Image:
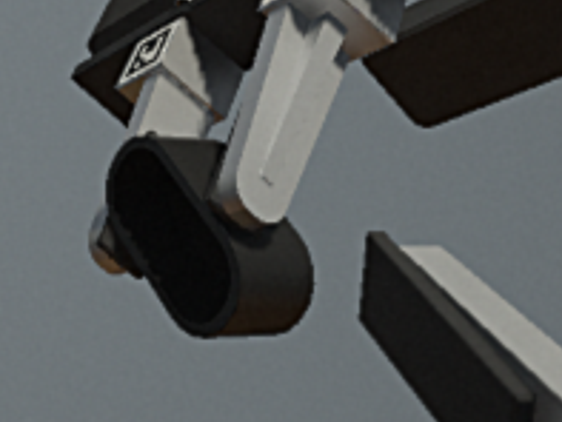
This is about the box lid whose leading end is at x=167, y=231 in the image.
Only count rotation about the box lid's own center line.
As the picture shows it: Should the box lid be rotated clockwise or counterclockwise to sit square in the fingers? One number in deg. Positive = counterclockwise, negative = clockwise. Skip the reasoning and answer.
-30
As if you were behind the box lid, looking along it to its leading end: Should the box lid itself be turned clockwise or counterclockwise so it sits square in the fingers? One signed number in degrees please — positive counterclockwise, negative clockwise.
30
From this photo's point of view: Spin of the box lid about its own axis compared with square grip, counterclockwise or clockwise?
counterclockwise
